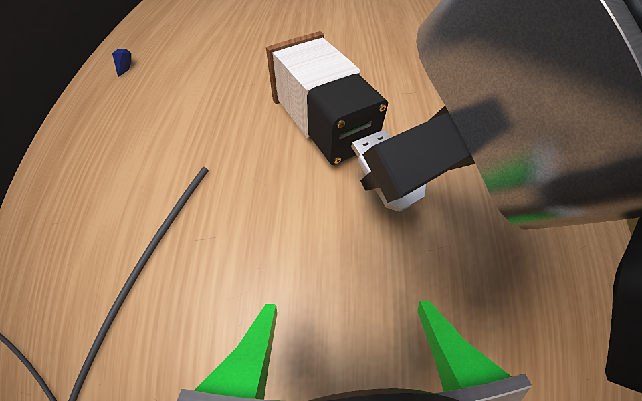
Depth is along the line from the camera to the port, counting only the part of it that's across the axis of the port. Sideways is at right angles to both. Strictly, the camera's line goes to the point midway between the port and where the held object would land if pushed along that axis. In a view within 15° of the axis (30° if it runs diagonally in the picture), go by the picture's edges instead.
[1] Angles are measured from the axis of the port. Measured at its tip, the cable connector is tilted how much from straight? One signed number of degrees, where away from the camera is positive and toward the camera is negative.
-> -6°
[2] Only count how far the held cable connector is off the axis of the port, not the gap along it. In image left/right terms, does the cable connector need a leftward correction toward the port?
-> Yes
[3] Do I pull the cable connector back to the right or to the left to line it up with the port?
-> left
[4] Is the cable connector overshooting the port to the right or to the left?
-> right
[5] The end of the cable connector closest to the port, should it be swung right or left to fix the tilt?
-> It should be swung left.
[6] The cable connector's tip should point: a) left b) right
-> a
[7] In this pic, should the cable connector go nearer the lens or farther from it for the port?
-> Farther
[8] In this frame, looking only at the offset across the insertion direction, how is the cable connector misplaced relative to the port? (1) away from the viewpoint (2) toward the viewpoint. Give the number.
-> 2
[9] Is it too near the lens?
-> Yes
